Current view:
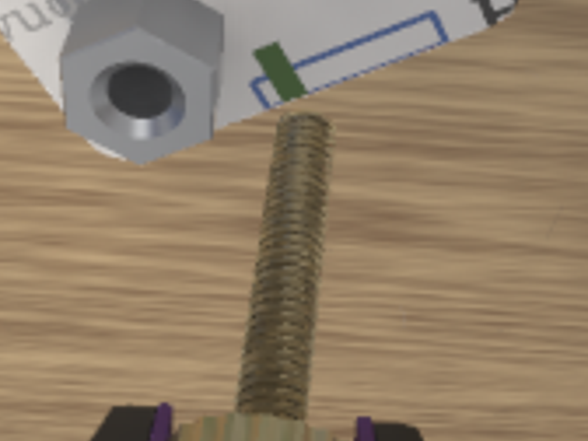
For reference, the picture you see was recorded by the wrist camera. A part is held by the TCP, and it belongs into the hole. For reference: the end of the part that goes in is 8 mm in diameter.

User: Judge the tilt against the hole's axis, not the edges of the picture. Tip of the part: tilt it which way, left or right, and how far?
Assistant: 3° to the left
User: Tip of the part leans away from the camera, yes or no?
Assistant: No
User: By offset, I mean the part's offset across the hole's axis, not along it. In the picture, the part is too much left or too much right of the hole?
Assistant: Too much right
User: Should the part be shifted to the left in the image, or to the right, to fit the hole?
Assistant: It should be shifted to the left.
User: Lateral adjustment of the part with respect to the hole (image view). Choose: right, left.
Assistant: Left
